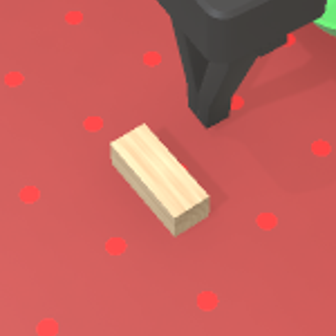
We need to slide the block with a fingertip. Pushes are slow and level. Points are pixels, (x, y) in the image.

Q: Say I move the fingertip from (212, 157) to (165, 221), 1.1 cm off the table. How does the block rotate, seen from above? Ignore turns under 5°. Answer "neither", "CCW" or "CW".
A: CW
